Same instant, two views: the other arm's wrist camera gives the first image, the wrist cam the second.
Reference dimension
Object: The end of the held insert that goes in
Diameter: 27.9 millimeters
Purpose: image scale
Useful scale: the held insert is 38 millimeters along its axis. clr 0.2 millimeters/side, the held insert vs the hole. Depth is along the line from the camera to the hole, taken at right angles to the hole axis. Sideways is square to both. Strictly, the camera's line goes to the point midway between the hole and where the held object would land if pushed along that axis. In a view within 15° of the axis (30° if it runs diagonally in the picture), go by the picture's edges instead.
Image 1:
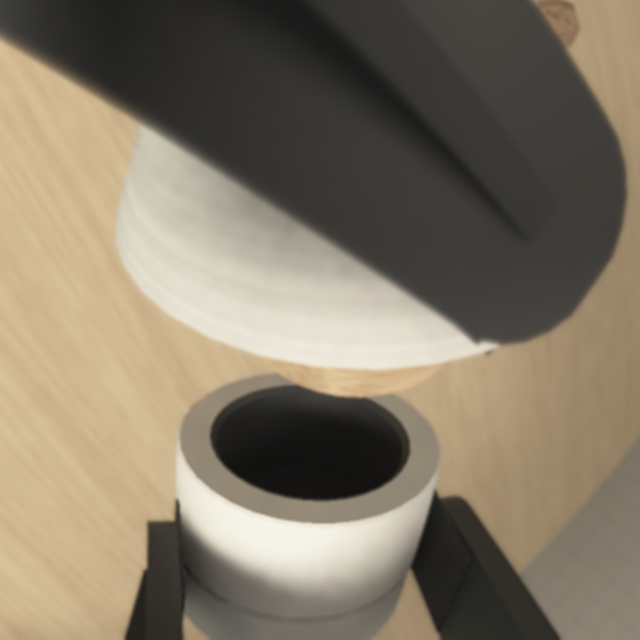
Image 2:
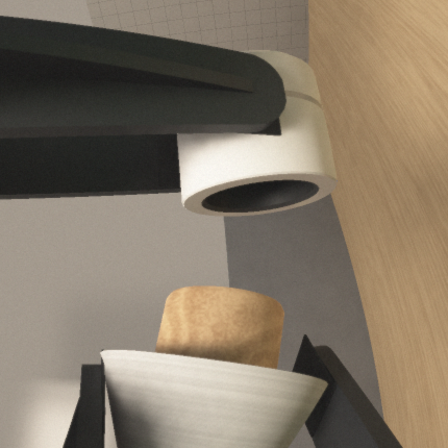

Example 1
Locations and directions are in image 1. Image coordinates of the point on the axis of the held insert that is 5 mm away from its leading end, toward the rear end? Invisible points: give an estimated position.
(359, 277)

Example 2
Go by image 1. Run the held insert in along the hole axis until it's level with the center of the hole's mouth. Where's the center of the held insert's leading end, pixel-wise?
(332, 481)

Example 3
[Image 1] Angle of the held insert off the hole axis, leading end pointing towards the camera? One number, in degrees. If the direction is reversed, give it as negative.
-18

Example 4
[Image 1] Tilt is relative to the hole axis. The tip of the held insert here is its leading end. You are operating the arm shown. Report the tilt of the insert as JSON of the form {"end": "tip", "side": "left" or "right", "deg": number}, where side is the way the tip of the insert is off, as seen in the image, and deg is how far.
{"end": "tip", "side": "right", "deg": 4}

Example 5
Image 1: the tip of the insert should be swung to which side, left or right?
left

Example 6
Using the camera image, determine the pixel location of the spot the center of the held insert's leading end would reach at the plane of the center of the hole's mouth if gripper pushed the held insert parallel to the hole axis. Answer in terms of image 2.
(219, 199)

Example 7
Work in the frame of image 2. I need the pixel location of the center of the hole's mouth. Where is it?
(260, 198)

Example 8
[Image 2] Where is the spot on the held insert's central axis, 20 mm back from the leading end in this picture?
(210, 388)

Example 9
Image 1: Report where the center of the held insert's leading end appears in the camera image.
(358, 311)

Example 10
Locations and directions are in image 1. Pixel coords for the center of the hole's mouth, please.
(311, 435)

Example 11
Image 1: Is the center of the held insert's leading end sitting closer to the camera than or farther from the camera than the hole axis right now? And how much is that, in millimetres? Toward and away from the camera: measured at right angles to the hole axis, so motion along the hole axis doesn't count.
10 mm closer

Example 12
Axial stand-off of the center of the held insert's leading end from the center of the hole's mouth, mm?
25 mm

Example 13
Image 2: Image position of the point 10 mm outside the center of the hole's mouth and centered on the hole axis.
(264, 237)

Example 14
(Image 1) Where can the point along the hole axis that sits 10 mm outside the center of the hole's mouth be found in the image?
(318, 377)

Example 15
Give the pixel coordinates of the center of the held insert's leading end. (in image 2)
(225, 304)
